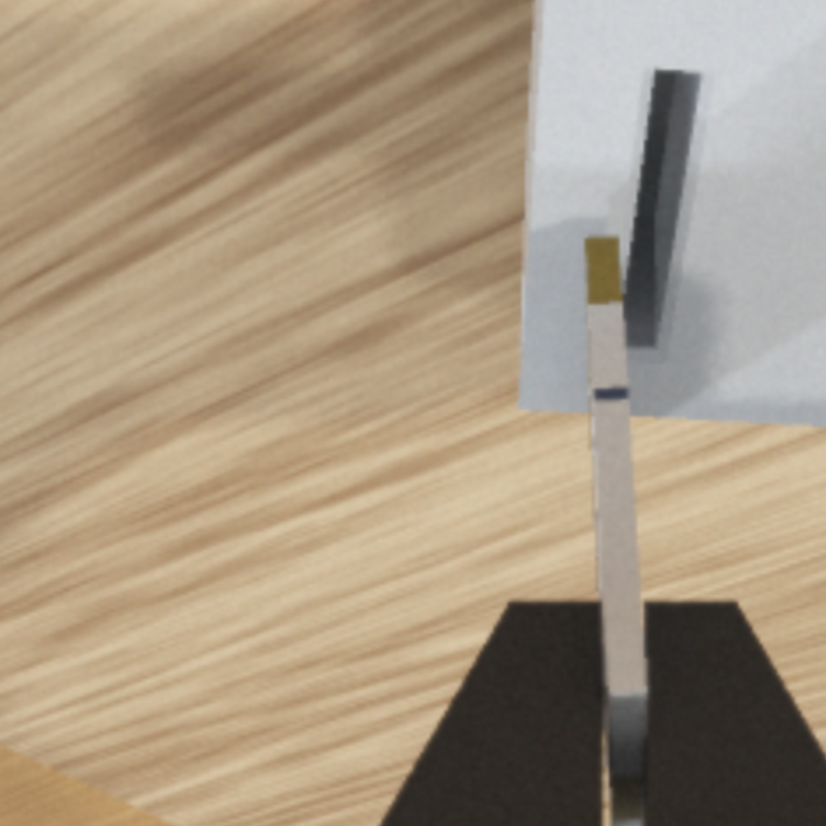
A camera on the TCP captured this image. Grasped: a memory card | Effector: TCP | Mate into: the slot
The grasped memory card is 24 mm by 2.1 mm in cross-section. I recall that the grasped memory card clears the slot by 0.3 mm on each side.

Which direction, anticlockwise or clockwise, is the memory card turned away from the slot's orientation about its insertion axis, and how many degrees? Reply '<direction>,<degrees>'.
anticlockwise,5
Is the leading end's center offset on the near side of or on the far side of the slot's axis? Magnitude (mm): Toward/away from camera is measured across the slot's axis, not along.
far side, 10 mm
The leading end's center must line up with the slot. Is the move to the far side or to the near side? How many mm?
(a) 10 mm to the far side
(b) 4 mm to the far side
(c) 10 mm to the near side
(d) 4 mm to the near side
c
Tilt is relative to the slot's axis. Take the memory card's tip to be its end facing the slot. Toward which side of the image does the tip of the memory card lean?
Left
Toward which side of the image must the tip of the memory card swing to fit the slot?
Right
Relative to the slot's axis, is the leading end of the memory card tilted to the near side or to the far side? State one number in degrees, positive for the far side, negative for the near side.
-1
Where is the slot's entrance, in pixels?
x=655, y=231
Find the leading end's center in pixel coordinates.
x=603, y=356
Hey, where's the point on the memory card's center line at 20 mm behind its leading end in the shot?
x=617, y=612
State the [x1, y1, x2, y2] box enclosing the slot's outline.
[616, 77, 702, 357]
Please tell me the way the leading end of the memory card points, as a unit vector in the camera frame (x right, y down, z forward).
[-0.05, -0.91, 0.42]
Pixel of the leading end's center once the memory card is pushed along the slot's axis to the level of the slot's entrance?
x=603, y=338
